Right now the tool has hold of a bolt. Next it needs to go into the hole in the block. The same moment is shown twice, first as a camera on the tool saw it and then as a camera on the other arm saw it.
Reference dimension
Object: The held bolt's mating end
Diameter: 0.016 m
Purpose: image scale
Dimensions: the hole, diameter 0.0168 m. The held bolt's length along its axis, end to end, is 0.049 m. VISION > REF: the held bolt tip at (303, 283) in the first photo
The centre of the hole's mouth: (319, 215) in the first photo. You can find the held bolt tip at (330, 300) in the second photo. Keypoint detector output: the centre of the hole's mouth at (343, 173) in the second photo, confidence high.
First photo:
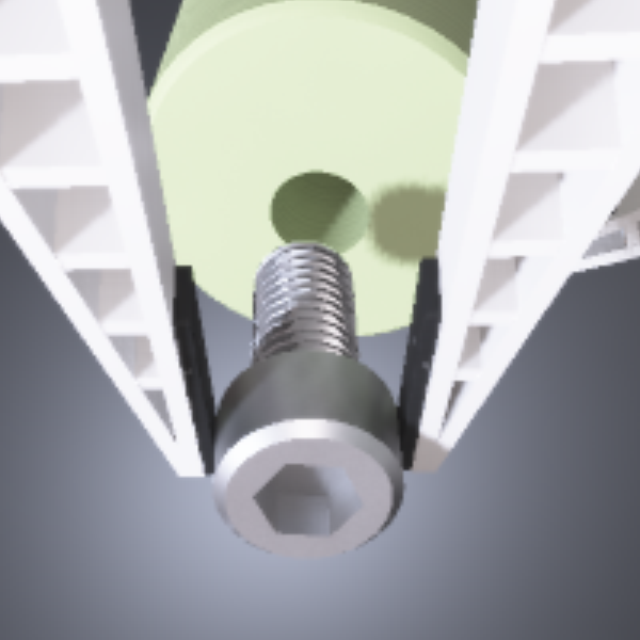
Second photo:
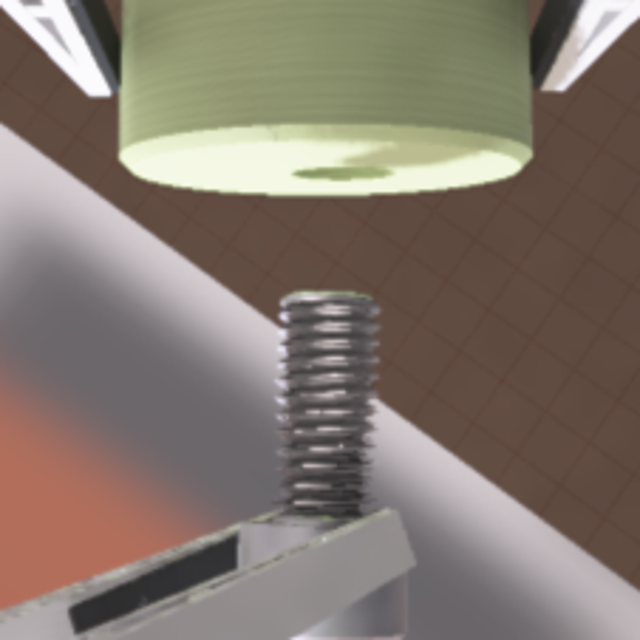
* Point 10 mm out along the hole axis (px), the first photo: (312, 253)
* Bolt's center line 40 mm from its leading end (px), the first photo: (307, 455)
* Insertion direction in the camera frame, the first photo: [0.15, -0.81, 0.56]
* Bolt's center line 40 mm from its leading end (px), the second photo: (322, 572)
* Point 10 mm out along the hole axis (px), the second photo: (343, 236)
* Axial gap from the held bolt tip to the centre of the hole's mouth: 20 mm
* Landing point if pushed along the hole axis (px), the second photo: (329, 173)
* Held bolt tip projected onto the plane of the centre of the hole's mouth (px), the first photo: (318, 203)
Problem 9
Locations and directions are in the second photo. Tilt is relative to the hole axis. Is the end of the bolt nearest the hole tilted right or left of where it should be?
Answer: right
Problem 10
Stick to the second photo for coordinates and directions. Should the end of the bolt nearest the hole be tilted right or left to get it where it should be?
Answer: left
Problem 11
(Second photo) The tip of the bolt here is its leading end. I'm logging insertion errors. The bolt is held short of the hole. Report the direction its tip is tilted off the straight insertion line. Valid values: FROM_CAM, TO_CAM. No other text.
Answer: FROM_CAM
